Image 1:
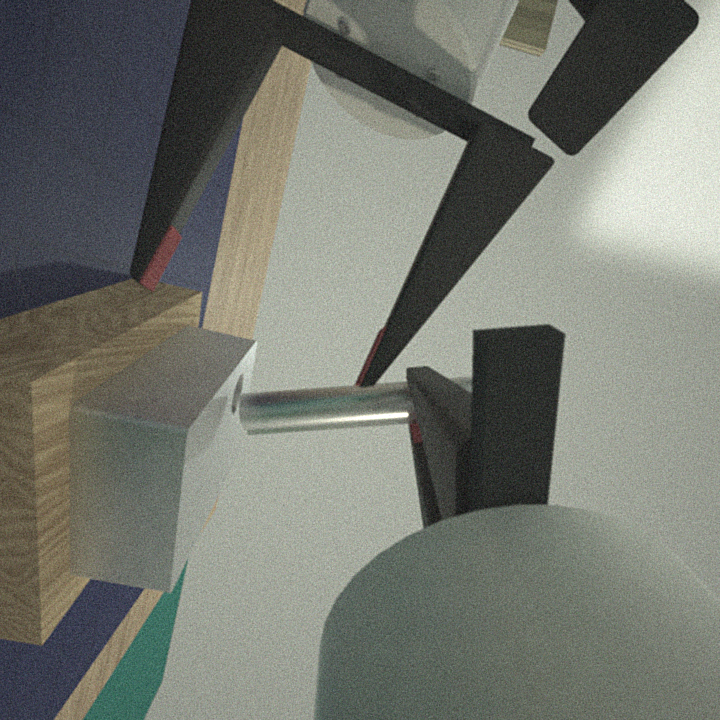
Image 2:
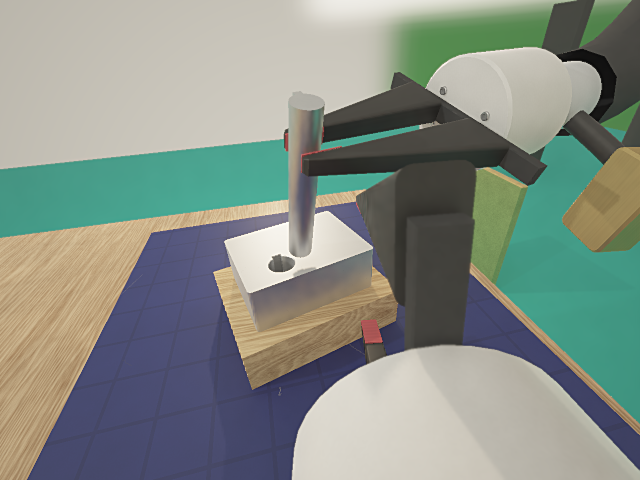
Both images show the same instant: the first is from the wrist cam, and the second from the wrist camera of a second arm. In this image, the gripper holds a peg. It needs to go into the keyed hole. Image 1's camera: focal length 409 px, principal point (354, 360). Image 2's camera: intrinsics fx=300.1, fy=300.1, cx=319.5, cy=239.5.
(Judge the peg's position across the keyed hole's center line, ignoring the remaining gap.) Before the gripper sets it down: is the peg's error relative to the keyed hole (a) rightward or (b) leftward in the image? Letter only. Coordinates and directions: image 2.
a
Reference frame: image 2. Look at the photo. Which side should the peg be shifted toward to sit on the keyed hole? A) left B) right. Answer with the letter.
A
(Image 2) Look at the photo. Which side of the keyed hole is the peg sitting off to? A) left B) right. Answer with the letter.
B
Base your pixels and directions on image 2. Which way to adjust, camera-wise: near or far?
Near.
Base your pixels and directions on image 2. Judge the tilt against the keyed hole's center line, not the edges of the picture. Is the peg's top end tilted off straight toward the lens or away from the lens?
Toward the lens, 17 degrees.
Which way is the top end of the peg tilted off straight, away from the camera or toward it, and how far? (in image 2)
Toward the camera, 17 degrees
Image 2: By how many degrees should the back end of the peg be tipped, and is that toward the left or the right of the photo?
5°, toward the left.
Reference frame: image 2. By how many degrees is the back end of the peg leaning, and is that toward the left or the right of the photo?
5°, toward the right.
